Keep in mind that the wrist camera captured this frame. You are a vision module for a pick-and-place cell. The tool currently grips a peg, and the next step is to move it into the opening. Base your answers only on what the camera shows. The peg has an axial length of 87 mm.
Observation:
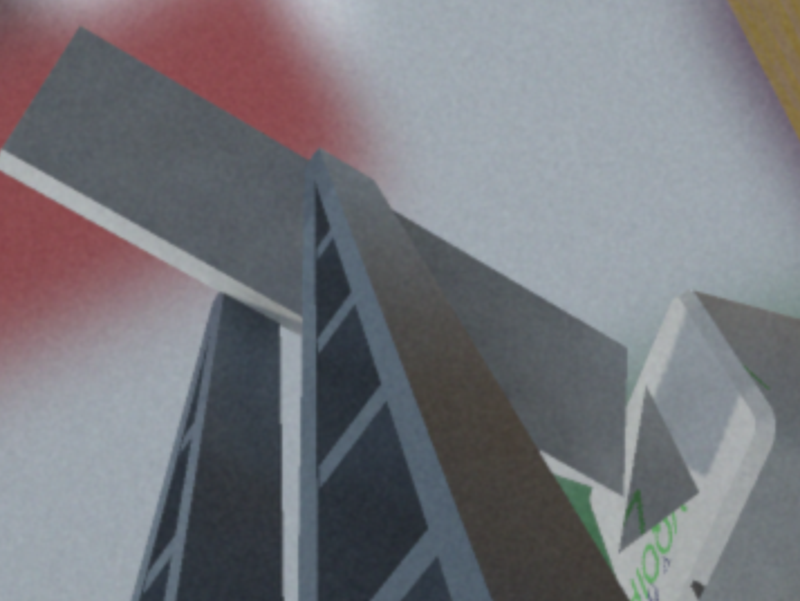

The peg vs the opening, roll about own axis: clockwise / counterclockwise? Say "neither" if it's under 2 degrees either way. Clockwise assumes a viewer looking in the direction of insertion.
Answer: Clockwise
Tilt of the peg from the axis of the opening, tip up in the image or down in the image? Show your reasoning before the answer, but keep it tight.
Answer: Tip at (593, 435)
50 mm back along its center line: (280, 257)
If it were straight, that would be at (236, 343)
The difference has a component of 91.0 px up in the image
At about 7.93 px/mm, that's 91.0 / 7.93 = 11.5 mm
Its back end leans asin(11.5 / 50) = 13° that way, so its tip points down in the image
Final answer: Down
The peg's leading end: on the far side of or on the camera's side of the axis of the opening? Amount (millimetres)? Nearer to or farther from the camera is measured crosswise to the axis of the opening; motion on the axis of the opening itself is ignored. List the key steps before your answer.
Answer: Tip at (593, 435), opening at (652, 475)
Gap along the axis ≈ 9.7 mm
Pushed straight in, it lands at (661, 452)
Its miss has a component of 5.2 px towards the camera
Scale that way ≈ 3.37 px/mm
Offset = 5.2 / 3.37 = 1.5 mm
Final answer: Camera's side, 1.5 mm
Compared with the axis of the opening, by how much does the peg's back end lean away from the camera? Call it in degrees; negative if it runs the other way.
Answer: -10
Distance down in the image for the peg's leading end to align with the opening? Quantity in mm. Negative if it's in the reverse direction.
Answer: 3.1
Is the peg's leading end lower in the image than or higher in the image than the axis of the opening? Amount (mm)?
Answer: Higher, 3.1 mm
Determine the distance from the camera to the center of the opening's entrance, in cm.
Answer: 16.6 cm
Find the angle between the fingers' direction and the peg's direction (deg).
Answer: 90 degrees
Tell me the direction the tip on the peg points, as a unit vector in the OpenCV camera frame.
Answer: [0.84, 0.51, 0.17]
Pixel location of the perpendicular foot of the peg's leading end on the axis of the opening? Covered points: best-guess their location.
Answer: (585, 458)
